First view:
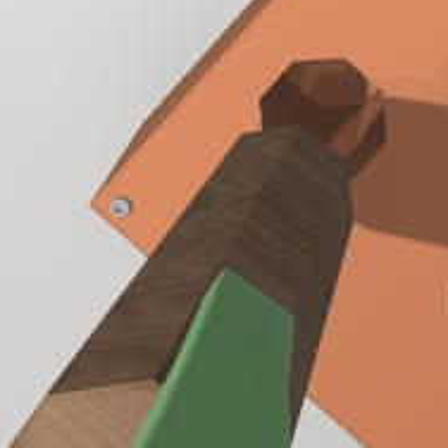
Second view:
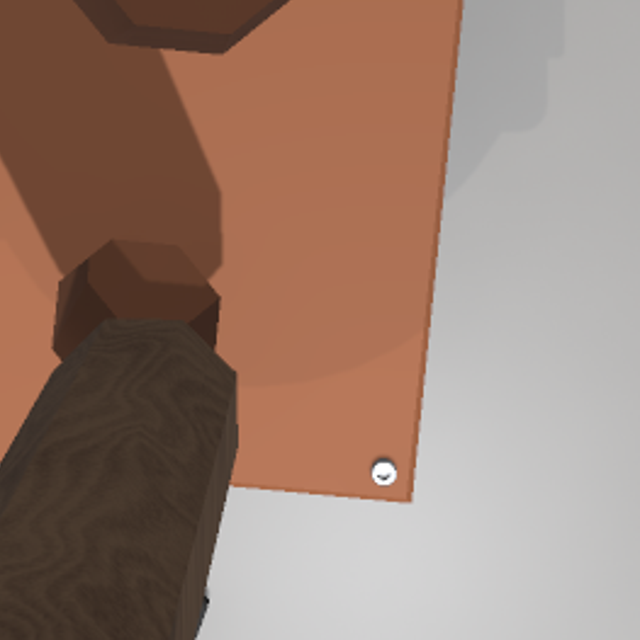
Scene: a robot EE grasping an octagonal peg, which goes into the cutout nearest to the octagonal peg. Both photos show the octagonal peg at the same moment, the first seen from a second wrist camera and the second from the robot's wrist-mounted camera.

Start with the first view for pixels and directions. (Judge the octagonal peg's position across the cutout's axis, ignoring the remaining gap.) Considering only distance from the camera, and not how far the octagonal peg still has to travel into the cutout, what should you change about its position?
Move it closer to the camera
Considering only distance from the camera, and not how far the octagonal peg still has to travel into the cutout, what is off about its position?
It is too far from the camera
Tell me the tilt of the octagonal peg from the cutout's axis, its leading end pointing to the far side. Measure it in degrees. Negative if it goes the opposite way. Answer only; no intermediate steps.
6.3
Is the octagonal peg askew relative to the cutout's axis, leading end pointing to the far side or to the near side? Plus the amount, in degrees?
6.3 degrees to the far side
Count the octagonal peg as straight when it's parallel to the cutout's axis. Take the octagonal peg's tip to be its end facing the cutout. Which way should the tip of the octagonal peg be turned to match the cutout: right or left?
Left
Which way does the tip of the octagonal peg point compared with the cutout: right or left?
Right
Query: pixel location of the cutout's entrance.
[322, 120]
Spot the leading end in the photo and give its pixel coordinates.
[281, 199]
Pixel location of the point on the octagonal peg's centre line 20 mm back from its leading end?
[263, 235]
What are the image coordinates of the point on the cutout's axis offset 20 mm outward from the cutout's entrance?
[314, 156]
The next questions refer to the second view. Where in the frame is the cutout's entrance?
[136, 323]
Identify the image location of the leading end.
[146, 406]
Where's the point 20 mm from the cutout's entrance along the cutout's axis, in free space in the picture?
[124, 357]
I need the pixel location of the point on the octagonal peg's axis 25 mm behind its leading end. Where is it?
[114, 488]
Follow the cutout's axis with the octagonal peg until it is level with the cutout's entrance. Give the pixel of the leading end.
[164, 339]
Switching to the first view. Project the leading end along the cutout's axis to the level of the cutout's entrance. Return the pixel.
[300, 130]
